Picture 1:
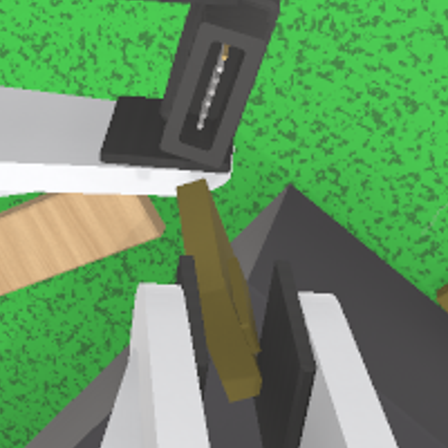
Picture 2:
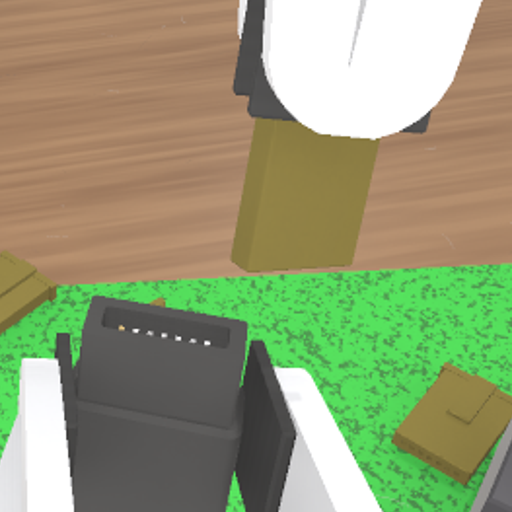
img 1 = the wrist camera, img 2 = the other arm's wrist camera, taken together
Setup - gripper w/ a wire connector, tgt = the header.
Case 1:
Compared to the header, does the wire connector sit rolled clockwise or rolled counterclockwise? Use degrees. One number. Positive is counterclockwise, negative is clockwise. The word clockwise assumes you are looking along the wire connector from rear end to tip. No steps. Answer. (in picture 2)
34.5
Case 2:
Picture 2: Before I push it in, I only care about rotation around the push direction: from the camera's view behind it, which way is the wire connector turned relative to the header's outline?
Counterclockwise
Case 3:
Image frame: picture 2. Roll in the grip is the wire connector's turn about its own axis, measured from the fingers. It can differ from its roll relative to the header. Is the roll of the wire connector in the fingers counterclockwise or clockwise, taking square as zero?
Counterclockwise
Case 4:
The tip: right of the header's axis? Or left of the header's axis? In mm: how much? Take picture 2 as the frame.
15.1 mm right
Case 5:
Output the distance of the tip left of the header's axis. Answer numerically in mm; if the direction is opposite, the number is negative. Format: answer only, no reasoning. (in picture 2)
-15.1
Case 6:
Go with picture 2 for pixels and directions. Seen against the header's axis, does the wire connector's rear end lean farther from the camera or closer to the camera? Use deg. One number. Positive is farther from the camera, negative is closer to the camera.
11.2
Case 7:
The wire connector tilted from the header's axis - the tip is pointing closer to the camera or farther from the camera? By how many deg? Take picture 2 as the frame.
11.2 deg closer
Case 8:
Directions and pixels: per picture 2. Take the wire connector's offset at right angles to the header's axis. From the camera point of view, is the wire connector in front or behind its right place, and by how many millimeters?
Behind, 5.6 mm
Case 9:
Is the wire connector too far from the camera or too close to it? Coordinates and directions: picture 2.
Too far from the camera, by 5.6 mm.
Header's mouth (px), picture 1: (211, 97)
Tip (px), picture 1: (207, 226)
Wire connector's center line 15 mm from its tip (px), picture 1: (218, 290)
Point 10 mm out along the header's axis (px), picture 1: (205, 127)
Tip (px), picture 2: (291, 263)
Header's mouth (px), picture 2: (165, 326)
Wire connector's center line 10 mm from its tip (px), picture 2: (305, 194)
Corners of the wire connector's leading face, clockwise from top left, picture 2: (228, 260), (332, 254), (353, 266), (247, 273)
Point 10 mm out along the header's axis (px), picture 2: (174, 267)
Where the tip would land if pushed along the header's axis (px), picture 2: (278, 325)
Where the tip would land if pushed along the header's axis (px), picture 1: (213, 191)
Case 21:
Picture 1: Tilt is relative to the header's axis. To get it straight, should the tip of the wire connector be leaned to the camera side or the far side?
Lean it 2.1° to the far side.
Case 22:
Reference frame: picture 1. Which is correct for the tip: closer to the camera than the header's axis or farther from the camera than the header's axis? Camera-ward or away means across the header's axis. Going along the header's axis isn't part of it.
Farther
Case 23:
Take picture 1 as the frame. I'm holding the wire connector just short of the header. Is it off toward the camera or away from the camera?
It's off away from the camera.
